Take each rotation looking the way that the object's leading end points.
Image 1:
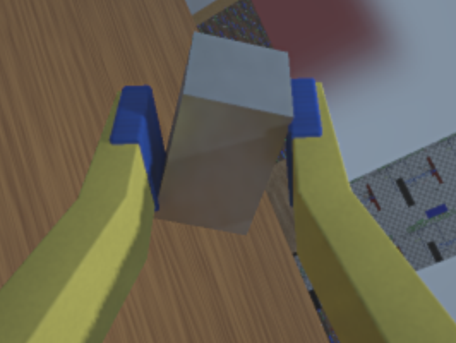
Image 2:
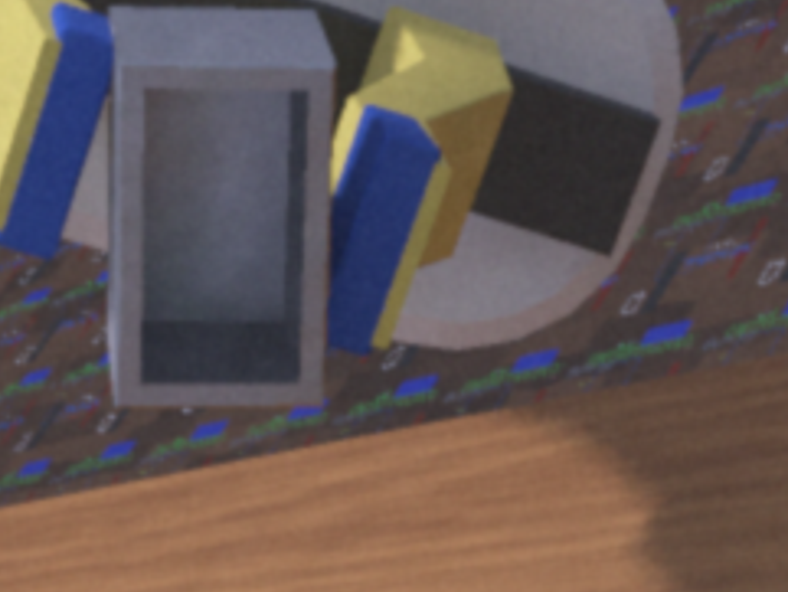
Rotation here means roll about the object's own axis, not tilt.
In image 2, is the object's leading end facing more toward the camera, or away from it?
toward
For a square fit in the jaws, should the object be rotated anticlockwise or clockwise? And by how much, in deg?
18° anticlockwise
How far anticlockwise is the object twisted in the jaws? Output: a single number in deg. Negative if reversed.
-18
